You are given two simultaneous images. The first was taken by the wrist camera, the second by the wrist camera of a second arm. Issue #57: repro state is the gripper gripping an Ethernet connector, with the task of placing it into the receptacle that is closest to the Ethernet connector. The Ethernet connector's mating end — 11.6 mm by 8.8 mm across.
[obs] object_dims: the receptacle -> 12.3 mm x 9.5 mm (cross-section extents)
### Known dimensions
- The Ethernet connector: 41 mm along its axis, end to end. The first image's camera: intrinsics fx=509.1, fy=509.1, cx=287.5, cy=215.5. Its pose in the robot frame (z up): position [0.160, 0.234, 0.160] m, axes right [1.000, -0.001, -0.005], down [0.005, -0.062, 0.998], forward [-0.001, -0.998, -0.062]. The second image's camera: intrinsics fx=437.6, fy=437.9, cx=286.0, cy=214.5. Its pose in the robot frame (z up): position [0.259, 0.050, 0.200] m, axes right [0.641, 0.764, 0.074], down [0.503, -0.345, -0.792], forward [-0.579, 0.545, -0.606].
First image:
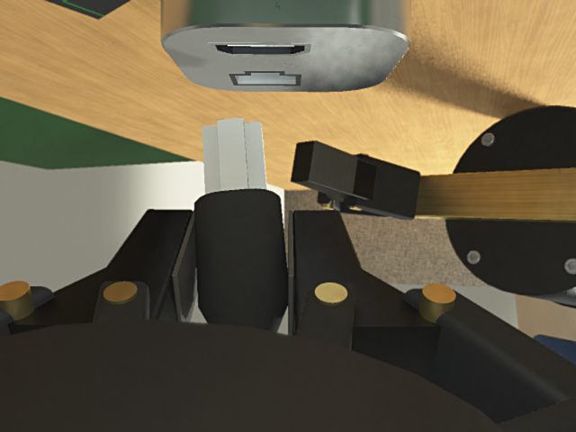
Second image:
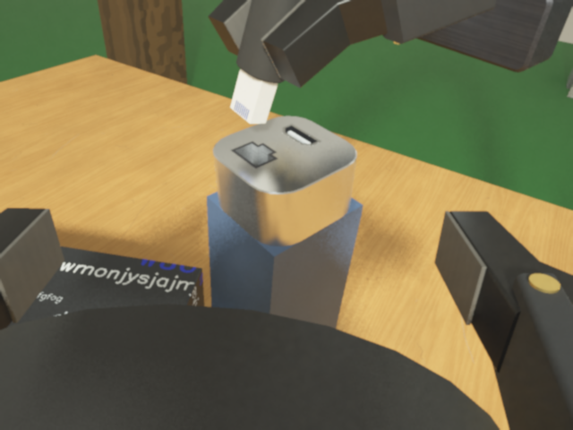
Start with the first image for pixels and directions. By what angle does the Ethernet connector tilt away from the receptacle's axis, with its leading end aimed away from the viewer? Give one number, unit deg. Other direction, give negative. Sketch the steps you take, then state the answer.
If it were straight, the Ethernet connector would be seen about 82° from end-on
It's seen about 63° from end-on
Its tail end leans 82 - 63 = 19° toward the viewer, so its leading end points away from the viewer
Final answer: 19
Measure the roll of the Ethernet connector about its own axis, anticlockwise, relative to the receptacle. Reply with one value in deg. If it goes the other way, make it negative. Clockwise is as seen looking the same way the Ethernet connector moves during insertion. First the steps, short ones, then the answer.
Across its leading end, its midline runs from x=204, y=133 to x=261, y=128
Matched to the receptacle, that would run from x=204, y=133 to x=261, y=128
So it's rolled about 0°
Final answer: 0
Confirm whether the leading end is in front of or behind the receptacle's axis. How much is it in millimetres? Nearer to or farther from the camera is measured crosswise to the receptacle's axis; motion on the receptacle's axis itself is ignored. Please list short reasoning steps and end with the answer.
The first image: leading end at x=233, y=130, receptacle at x=266, y=79
The second image: leading end at x=247, y=115, receptacle at x=254, y=154
Let g be the gap along the axis, d the offset away from the first image's camera, and s the offset to the right in the first image
s ≈ -6.7 mm
In the first image it looks 10.0 mm out along the axis: 0.97 g + 0.24 d + 0.01 s = 10.0
In the second image it looks -1.6 mm across the axis (right is positive): -0.86 d + 0.51 s = -1.6
Solving: g = 10.9 mm, d = -2.1 mm
Final answer: in front, 2.1 mm
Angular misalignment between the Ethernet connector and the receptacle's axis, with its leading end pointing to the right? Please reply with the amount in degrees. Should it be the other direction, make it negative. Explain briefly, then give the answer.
Leading end at x=233, y=130
30 mm back along its center line: x=242, y=276
If it were straight, that would be at x=232, y=278
The difference has a component of 11.2 px to the right
At about 5.16 px/mm, that's 11.2 / 5.16 = 2.2 mm
Its tail end leans asin(2.2 / 30) = 4° that way, so its leading end points to the left
Final answer: -4
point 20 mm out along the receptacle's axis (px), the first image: x=265, y=176
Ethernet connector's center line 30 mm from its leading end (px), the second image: x=273, y=24
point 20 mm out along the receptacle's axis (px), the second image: x=251, y=99
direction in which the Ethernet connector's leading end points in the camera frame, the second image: [-0.31, 0.80, 0.52]
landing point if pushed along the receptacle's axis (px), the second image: x=249, y=144
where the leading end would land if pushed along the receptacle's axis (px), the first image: x=233, y=76
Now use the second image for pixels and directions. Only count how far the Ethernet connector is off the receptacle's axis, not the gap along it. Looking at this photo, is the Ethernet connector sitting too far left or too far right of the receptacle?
It's sitting too far left.
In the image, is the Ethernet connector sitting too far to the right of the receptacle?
No
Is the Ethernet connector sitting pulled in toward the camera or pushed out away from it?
Pushed out away from the camera, 6.8 mm.
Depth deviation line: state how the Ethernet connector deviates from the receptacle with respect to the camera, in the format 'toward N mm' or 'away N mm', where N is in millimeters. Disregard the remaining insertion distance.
away 6.8 mm
